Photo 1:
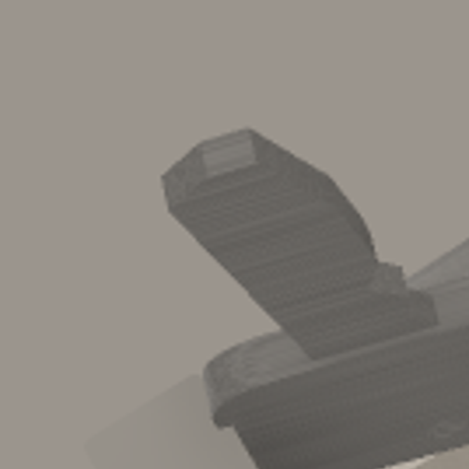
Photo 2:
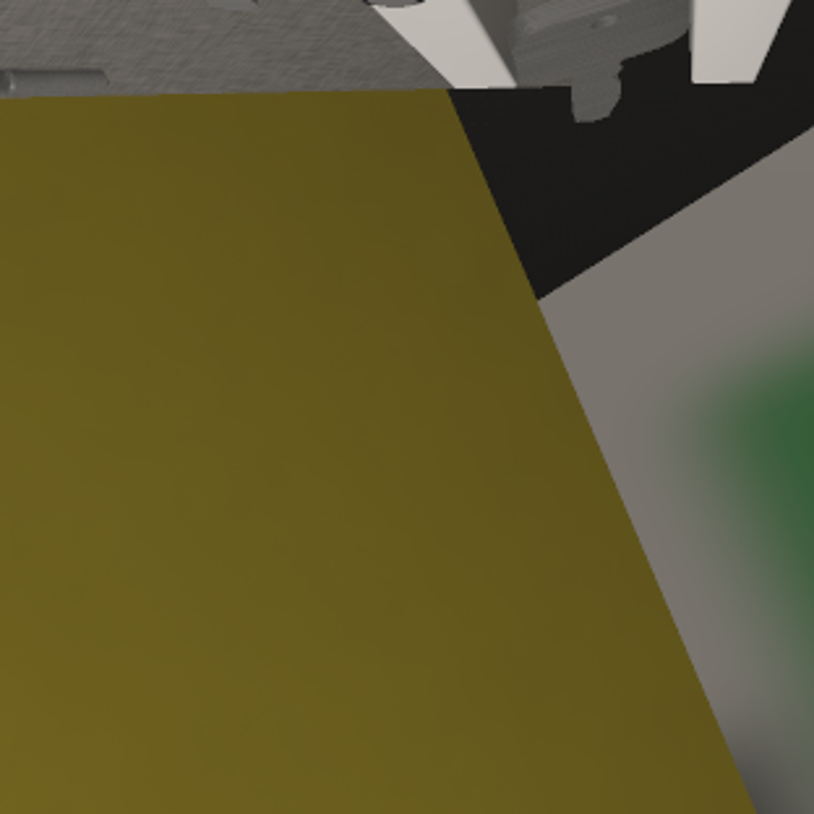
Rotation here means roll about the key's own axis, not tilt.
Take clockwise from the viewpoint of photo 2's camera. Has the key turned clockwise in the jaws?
No
